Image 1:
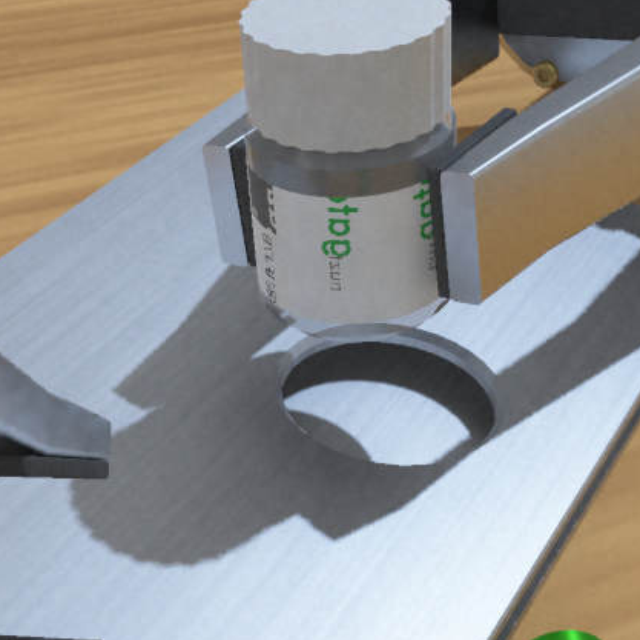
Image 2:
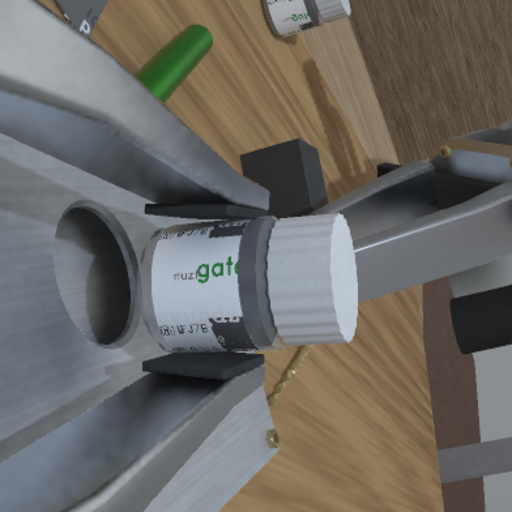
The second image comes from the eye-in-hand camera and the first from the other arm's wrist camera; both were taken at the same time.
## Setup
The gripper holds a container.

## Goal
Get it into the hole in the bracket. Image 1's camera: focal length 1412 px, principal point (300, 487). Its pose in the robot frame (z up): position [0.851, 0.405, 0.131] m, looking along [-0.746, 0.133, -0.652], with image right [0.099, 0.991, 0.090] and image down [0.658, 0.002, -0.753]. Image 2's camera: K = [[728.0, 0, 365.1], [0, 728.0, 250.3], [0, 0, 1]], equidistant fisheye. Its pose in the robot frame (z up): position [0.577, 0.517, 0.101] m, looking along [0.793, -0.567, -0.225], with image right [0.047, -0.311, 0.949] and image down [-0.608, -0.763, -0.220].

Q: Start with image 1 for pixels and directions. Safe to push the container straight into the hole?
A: No. Tilt the container's rear end 9° to the right, pivoting on its leading end. Move the container 6.5 mm to the right and 1.6 mm toward the viewer. Then guide it straight in.
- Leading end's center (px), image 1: (357, 295)
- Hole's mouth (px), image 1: (390, 389)
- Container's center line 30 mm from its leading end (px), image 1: (348, 89)
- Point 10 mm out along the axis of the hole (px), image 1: (399, 331)
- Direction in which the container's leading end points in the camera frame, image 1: [0.06, 0.77, 0.63]
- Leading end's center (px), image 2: (162, 290)
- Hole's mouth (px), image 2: (101, 273)
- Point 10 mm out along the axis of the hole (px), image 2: (138, 263)
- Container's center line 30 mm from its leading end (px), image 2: (297, 281)
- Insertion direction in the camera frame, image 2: [-0.95, 0.22, 0.22]
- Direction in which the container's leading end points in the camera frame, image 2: [-0.98, 0.08, 0.17]
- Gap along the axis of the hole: 13.8 mm
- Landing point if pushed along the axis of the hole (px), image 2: (110, 302)
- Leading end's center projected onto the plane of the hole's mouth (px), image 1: (346, 376)
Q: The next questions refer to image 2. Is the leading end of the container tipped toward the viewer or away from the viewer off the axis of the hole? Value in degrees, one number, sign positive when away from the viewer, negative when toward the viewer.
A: -3
